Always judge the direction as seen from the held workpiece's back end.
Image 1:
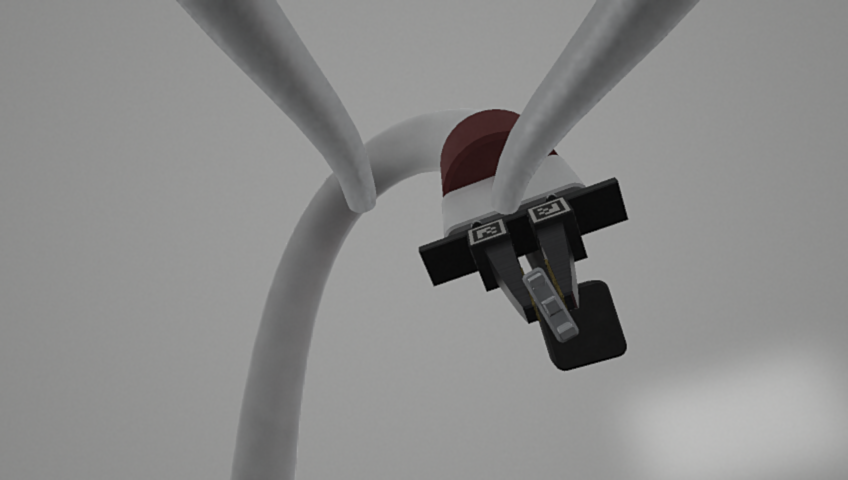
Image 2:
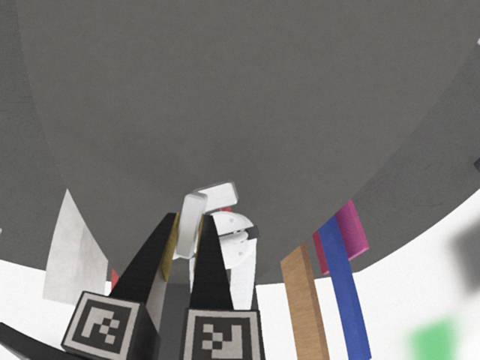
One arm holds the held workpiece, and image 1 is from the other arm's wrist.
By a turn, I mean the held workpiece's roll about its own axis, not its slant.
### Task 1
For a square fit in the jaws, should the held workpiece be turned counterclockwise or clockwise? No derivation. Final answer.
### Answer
Counterclockwise
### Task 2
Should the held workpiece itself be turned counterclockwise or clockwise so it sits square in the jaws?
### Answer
Counterclockwise
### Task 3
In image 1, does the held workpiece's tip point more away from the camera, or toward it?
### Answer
Toward
